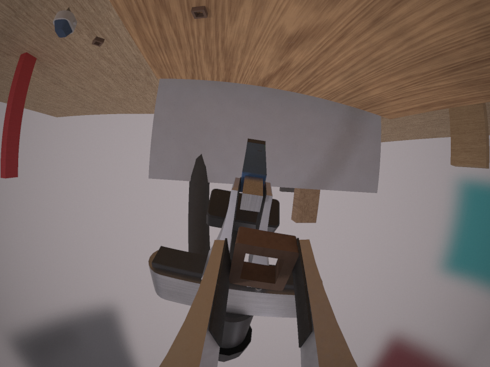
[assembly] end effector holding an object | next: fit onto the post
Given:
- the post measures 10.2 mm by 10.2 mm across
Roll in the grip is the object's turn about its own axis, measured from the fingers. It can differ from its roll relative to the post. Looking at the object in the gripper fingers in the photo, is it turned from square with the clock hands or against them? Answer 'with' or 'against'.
with
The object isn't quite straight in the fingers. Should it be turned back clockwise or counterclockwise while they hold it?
It should be turned back counterclockwise, 12 degrees.
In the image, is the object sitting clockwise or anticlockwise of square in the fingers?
clockwise
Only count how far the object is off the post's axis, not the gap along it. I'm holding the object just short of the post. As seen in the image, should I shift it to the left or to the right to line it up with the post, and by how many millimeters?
To the left, 5.7 mm
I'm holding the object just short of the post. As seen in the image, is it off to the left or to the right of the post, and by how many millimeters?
To the right, 5.7 mm
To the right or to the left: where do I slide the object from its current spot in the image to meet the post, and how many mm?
To the left, 5.7 mm
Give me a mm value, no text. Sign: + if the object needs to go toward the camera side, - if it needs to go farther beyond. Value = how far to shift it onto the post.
-2.8
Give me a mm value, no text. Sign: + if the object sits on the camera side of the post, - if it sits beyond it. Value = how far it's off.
2.8
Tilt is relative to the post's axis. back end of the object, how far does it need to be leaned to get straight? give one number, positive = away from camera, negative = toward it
+8°
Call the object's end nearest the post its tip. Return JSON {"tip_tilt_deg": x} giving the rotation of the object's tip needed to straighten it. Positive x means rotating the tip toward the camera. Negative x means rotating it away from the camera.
{"tip_tilt_deg": 8}
